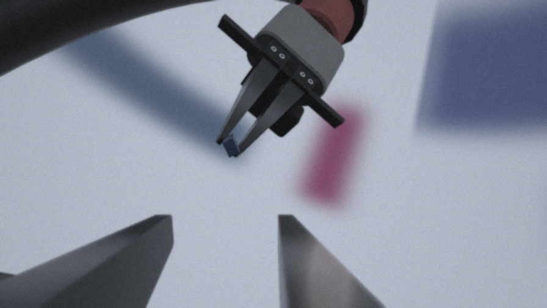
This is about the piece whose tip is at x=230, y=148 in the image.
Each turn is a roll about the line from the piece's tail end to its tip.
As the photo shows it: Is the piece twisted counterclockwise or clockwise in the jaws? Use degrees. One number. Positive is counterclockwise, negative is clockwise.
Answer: -26.0

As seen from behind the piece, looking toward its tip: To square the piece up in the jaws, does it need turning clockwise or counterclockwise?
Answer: clockwise

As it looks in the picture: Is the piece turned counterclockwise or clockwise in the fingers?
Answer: clockwise
